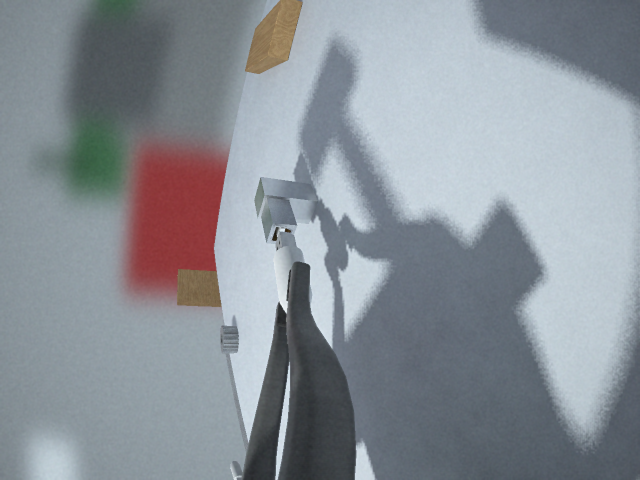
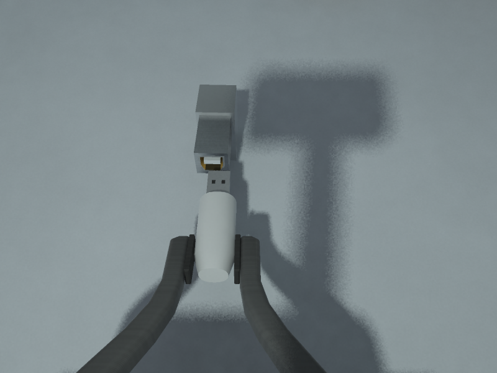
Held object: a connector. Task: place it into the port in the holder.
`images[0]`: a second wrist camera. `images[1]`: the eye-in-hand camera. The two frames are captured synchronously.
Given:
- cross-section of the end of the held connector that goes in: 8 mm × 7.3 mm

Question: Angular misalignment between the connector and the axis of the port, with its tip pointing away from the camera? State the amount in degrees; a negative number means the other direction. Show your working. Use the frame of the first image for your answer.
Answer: If it were straight, the connector would be seen about 44° from end-on
It's seen about 41° from end-on
Its back end leans 44 - 41 = 3° toward the camera, so its tip points away from the camera
Answer: 3
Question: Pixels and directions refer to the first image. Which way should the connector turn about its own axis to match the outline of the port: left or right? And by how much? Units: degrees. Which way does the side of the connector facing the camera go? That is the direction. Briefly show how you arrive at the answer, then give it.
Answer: Across its tip, its midline runs from (277, 237) to (292, 239)
Matched to the port, that would run from (277, 237) to (292, 239)
So it's rolled about 0°
Answer: 0°
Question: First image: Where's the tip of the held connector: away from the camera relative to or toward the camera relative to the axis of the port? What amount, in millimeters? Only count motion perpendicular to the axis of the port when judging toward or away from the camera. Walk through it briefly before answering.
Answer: The first image: tip at (285, 238), port at (281, 234)
The second image: tip at (219, 177), port at (211, 163)
Let g be the gap along the axis, d the offset away from the first image's camera, and s the offset to the right in the first image
s ≈ 1.0 mm
In the first image it looks 2.2 mm out along the axis: 0.69 g + 0.73 d = 2.2
In the second image it looks 3.5 mm across the axis (right is positive): -0.82 d + 0.57 s = 3.5
Solving: g = 7.0 mm, d = -3.6 mm
Answer: toward, 3.6 mm
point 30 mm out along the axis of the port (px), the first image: (294, 282)
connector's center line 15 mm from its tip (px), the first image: (289, 261)
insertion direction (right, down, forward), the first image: [-0.26, -0.67, 0.69]
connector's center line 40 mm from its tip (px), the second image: (213, 272)
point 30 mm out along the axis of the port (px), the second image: (204, 230)
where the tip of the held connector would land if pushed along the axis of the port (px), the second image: (221, 162)
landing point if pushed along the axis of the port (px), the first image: (282, 228)
